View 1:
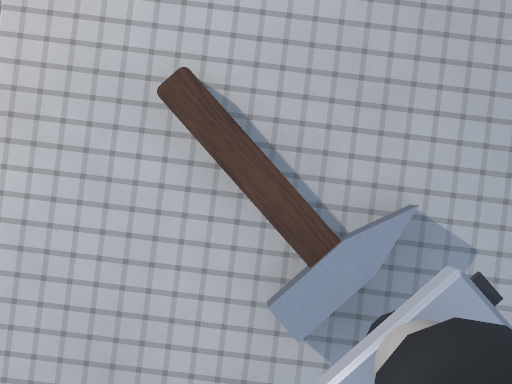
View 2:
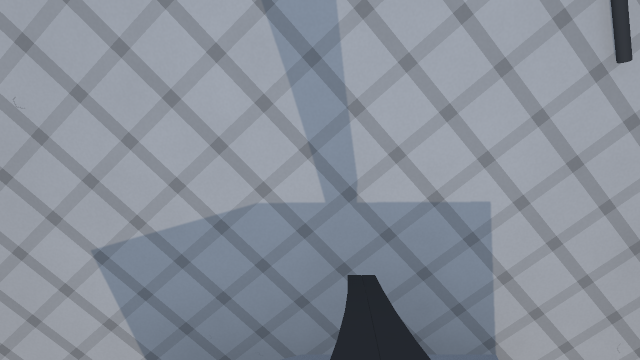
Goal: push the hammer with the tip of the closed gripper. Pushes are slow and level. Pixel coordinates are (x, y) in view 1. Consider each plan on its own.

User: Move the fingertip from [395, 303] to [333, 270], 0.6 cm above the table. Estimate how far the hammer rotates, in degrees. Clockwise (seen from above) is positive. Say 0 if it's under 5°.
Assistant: 0

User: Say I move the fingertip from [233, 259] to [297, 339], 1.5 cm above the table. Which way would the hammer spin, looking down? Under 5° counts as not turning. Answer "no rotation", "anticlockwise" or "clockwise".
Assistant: anticlockwise

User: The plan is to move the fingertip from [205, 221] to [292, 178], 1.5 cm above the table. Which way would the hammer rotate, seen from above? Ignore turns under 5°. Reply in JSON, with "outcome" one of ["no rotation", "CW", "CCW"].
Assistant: {"outcome": "CW"}
